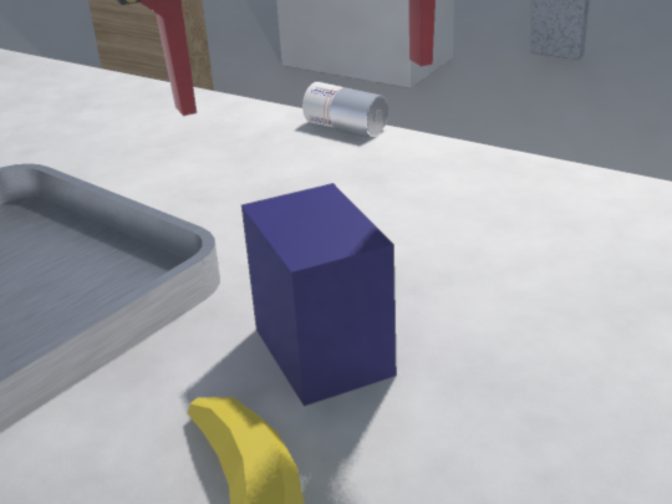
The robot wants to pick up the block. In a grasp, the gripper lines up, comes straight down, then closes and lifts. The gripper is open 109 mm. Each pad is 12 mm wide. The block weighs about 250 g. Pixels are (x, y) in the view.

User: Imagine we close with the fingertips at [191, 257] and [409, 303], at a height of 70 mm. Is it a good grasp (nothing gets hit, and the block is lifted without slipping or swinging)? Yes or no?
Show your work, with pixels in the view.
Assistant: Way in: clear.
The fingers overlap it by 7 mm from their tips.
They meet a corner or a slope.
That's too steep for friction to hold.
Answer: No
